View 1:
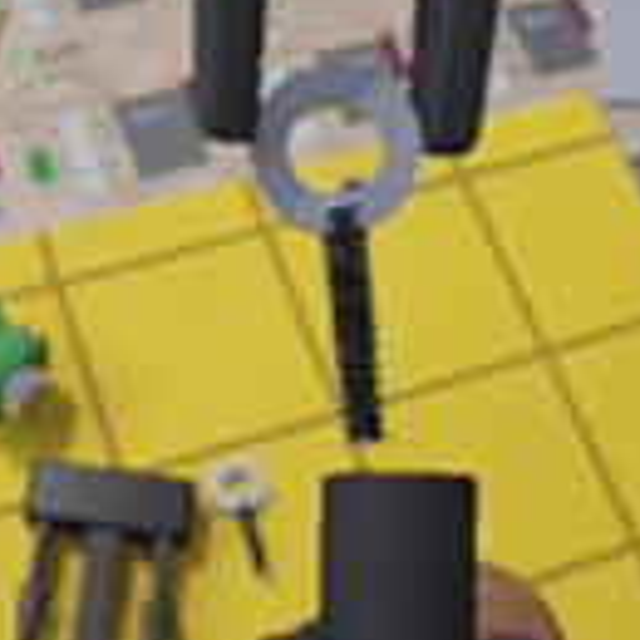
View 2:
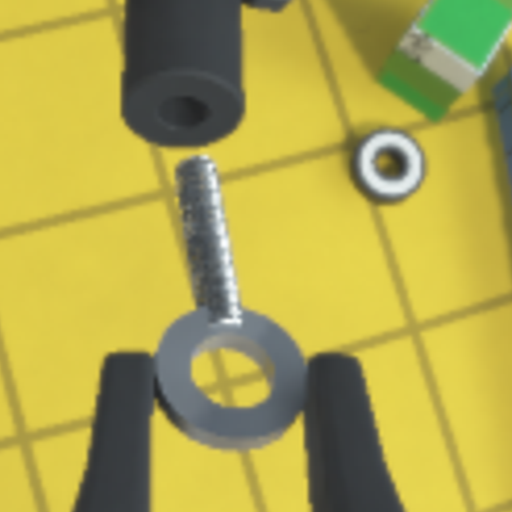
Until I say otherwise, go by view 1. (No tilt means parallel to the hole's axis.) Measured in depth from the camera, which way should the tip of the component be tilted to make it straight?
Toward the camera
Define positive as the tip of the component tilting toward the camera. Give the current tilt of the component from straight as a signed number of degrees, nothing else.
-3
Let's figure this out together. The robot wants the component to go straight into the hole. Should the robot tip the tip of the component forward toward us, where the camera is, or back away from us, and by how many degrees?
Forward toward us, 3 degrees.
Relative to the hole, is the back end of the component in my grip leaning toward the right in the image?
No
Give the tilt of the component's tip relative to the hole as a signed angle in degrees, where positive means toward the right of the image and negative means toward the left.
+7°
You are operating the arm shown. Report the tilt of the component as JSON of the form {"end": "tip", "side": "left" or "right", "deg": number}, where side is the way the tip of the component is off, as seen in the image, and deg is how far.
{"end": "tip", "side": "right", "deg": 7}
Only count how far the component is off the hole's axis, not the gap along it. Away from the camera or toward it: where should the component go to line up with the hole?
Toward it
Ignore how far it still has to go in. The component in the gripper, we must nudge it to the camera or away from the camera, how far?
To the camera, 4.5 mm.
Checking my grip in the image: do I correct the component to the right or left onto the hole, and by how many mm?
Right, 2.4 mm
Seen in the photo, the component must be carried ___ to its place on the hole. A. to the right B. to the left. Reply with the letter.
A
